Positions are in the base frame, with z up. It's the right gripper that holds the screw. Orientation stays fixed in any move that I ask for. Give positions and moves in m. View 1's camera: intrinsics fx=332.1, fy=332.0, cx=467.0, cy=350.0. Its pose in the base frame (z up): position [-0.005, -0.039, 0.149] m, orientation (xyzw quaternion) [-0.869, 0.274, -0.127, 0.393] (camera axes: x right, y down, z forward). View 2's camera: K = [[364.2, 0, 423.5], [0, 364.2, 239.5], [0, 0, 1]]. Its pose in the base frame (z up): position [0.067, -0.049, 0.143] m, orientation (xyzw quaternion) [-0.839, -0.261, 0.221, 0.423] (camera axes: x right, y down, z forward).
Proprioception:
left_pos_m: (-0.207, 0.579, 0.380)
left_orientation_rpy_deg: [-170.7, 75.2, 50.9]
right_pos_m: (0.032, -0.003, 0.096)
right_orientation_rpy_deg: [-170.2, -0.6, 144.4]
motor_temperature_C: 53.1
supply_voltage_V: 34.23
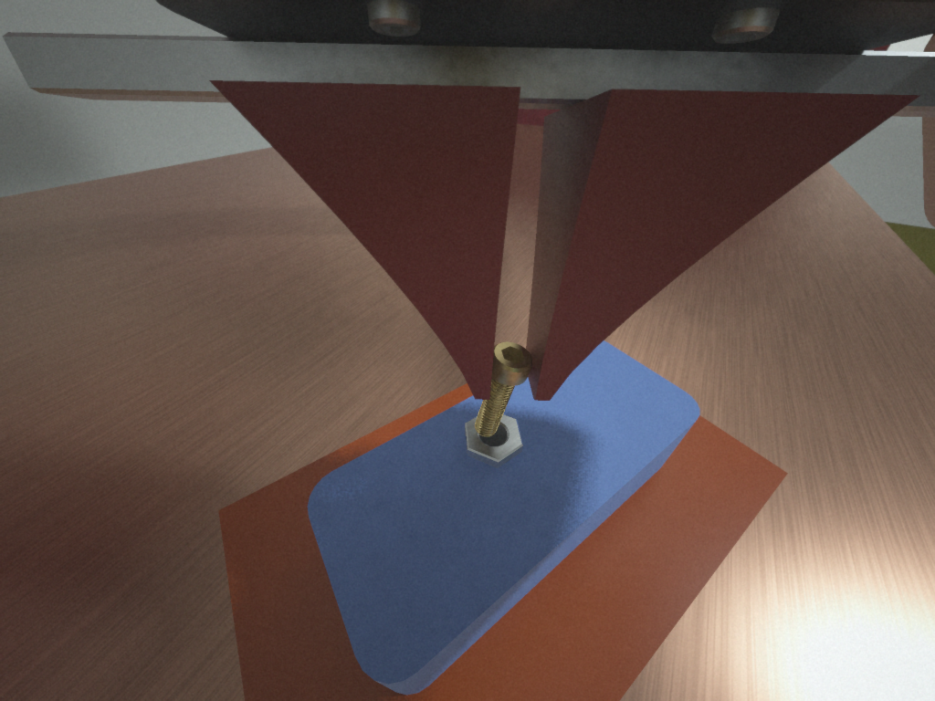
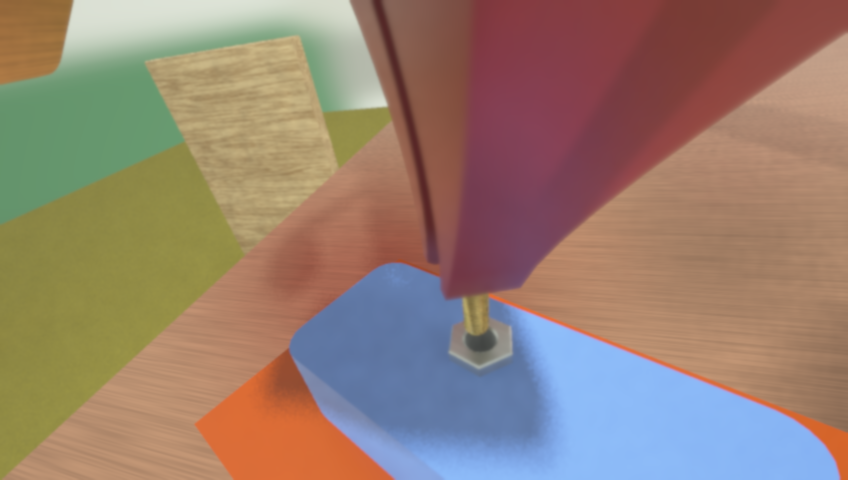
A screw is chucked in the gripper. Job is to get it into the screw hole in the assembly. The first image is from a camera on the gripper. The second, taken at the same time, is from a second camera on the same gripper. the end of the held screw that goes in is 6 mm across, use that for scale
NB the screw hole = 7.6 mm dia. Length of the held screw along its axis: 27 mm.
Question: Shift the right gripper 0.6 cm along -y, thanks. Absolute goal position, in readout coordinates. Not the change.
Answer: (0.032, -0.009, 0.096)
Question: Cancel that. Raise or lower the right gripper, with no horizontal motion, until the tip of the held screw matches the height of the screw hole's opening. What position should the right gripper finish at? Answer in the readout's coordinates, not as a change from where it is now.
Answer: (0.032, -0.003, 0.094)
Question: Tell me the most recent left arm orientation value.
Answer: [-170.7, 75.2, 50.9]
